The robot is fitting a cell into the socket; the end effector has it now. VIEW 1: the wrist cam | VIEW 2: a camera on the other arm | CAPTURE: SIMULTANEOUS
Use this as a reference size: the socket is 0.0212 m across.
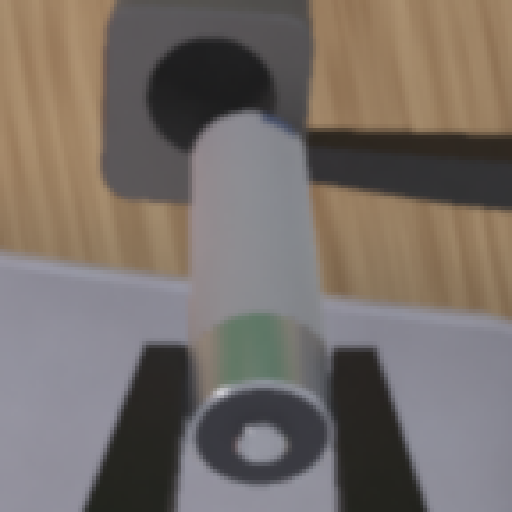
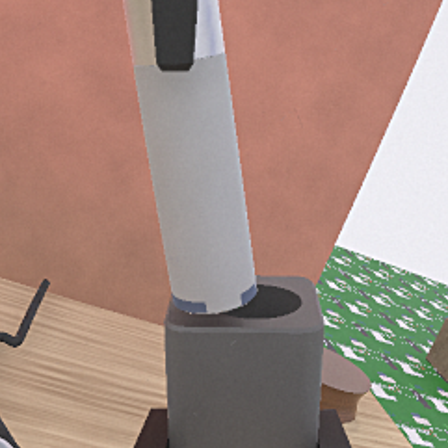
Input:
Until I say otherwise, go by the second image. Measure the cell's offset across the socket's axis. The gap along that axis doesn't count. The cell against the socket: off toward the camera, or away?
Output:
toward the camera

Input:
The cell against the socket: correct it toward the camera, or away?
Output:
away

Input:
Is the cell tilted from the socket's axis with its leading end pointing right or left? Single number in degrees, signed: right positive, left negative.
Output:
8

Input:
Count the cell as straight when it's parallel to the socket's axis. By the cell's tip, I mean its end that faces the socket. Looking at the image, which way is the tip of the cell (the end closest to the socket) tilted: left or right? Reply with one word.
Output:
right

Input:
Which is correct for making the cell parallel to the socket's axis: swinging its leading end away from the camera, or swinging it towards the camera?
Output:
towards

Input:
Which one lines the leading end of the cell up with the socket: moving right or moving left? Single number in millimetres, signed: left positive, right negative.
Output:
-8.9

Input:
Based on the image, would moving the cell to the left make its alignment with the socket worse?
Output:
Yes
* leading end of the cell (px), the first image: (248, 160)
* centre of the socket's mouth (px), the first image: (211, 98)
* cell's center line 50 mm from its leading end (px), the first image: (258, 360)
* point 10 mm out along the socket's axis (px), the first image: (208, 121)
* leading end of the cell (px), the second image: (215, 296)
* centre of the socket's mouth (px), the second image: (255, 300)
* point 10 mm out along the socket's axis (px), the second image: (256, 258)
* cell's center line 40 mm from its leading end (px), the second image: (187, 114)
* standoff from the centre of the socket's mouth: 3.6 mm
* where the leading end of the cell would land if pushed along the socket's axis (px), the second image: (215, 311)
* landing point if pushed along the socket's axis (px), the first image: (249, 151)

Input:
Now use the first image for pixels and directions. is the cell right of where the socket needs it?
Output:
yes

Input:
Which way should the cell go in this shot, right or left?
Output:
It should go left.
